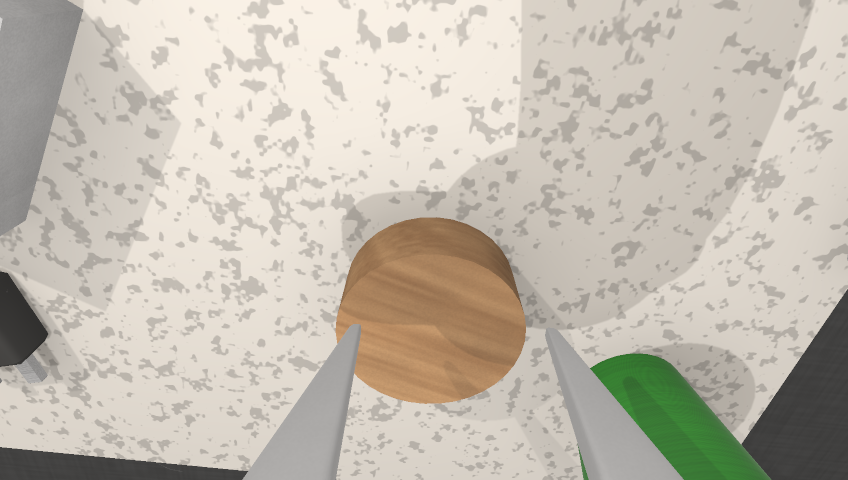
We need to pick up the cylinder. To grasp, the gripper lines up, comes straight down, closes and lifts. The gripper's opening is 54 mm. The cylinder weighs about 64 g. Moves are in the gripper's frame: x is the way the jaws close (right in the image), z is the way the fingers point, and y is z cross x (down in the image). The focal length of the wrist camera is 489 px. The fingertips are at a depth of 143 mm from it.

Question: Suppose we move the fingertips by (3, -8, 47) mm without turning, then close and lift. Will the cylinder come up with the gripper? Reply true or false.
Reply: false

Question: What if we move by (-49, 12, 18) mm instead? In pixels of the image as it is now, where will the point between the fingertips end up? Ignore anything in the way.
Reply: (304, 320)

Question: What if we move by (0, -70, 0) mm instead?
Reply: (469, 82)

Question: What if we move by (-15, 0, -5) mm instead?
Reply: (402, 339)

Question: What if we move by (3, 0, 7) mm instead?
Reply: (463, 315)

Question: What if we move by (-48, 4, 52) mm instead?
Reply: (324, 250)

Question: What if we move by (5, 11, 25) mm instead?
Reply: (463, 309)

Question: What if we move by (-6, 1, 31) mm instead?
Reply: (430, 275)
